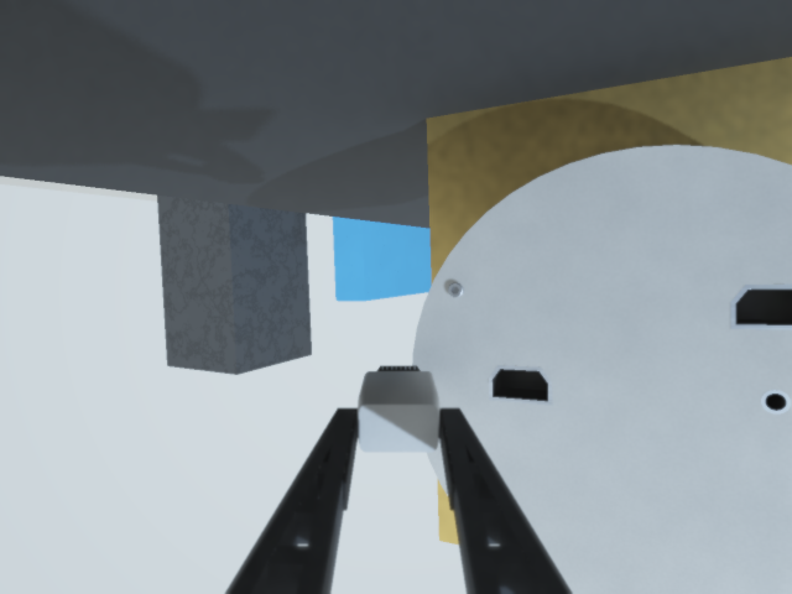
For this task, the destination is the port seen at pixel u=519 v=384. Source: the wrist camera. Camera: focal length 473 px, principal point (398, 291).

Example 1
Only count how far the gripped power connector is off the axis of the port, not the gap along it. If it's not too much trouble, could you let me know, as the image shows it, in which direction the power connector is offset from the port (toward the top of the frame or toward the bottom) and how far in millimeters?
Toward the top of the frame, 0.6 mm
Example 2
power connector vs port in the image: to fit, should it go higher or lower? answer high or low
low
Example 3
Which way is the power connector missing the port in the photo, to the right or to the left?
It's missing it to the left.
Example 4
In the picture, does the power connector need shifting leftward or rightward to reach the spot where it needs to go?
It needs shifting rightward.
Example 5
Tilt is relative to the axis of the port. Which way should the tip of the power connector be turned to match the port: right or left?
Right
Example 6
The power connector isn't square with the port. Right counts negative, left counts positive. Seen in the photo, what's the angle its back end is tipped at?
-24°
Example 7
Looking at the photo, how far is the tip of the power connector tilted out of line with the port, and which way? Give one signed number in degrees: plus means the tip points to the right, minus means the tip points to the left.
-24°
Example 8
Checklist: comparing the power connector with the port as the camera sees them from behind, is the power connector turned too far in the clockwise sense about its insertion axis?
Yes
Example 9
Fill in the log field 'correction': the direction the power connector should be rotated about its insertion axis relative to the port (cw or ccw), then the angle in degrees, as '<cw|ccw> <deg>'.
ccw 2
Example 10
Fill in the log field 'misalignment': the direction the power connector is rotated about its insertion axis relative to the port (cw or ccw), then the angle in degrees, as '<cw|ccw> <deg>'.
cw 2
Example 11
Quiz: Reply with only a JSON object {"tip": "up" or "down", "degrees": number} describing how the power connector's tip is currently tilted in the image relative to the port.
{"tip": "up", "degrees": 2}
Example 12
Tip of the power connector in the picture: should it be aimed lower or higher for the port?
lower
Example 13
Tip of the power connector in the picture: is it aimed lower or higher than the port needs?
higher
